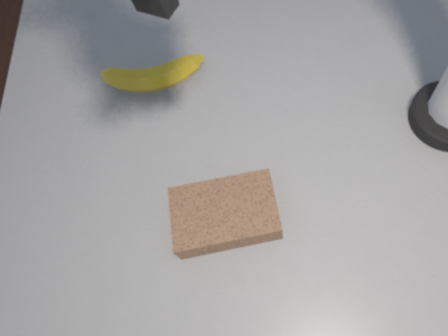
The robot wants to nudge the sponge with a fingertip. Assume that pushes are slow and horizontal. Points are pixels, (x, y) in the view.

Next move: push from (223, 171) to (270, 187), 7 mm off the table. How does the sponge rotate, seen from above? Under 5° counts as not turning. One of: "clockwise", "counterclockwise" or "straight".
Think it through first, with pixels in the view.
In the view, it goes mostly right.
The center of mass is at (225, 213).
The push's line passes above the center of mass.
Pushing right, above the center of mass, turns it clockwise.
Answer: clockwise
